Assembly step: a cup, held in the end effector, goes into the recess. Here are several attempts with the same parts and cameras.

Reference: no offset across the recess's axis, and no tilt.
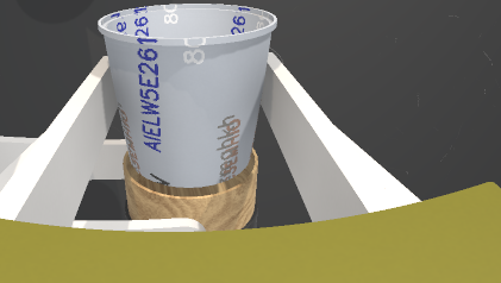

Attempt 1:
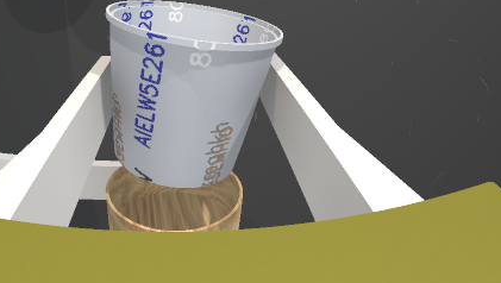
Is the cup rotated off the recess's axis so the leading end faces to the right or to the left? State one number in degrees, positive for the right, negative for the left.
-7
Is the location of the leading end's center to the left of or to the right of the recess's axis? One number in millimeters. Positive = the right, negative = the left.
0
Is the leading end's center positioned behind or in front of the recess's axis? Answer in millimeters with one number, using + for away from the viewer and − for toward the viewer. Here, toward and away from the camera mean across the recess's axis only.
8
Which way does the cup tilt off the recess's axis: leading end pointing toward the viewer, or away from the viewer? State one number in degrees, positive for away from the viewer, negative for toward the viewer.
0
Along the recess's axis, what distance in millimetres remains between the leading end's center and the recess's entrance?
12 mm

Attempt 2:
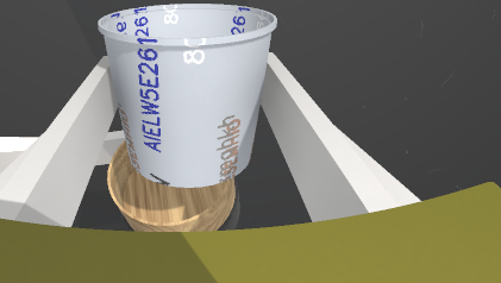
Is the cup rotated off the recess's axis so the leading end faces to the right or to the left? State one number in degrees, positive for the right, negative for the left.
-12
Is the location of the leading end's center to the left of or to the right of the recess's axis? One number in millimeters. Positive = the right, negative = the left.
11
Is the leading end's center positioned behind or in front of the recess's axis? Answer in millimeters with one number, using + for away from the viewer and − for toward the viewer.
-3
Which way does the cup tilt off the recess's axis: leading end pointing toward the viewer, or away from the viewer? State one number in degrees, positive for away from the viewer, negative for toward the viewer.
-22
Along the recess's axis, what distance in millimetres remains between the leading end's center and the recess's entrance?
11 mm

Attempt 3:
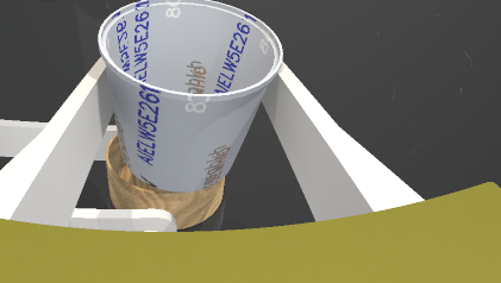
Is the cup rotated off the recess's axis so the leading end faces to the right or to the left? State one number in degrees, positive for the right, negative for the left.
-4
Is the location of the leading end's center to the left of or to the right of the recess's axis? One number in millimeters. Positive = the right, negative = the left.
5
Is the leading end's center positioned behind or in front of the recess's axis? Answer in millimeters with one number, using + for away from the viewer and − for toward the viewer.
-5
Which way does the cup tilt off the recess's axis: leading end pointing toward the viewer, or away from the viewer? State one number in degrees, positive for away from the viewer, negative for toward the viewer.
9
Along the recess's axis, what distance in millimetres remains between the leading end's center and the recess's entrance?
7 mm

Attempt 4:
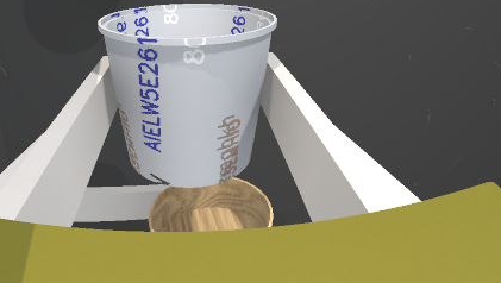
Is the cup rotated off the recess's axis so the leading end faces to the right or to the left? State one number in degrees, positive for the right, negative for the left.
-2
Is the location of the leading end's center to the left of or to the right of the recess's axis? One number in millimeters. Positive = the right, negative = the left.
-7
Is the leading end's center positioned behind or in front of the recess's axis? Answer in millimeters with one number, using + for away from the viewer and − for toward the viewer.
4
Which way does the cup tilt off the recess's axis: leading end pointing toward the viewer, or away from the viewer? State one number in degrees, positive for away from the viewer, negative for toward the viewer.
-5
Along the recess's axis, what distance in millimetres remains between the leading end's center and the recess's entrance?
32 mm

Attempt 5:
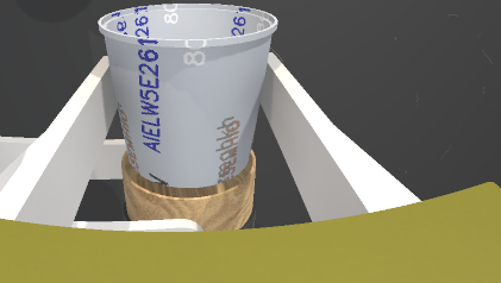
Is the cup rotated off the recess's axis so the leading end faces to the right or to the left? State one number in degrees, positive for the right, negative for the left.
-1
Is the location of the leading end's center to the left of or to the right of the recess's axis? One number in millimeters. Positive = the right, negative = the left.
0
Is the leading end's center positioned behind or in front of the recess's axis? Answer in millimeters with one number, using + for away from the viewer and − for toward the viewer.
0
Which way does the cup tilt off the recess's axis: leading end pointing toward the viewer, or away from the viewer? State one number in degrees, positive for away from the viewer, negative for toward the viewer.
0
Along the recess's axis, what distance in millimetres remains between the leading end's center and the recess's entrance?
3 mm

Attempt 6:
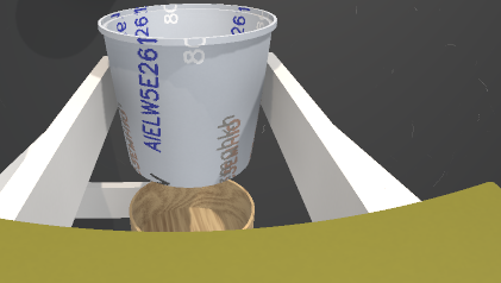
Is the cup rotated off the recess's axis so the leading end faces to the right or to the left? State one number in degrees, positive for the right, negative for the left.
0
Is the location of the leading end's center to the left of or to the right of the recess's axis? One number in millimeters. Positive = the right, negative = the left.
0
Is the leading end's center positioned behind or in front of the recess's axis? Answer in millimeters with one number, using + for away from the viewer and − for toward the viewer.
0
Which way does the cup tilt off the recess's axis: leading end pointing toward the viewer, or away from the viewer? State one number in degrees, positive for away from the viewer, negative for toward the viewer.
0
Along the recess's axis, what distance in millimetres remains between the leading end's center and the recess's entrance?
29 mm

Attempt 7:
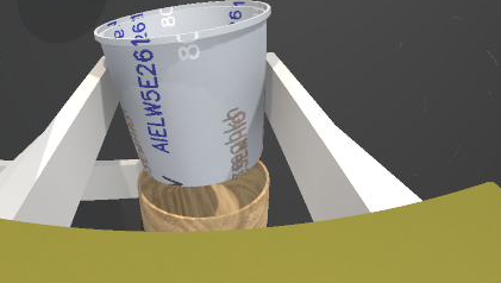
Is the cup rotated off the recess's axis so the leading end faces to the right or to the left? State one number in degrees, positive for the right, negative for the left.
5
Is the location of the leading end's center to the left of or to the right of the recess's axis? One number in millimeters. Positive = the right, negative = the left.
0
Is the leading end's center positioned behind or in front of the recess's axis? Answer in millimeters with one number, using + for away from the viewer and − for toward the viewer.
0
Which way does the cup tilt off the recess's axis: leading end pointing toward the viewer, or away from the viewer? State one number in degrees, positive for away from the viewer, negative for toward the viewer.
-1
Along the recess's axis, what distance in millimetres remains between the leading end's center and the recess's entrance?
13 mm
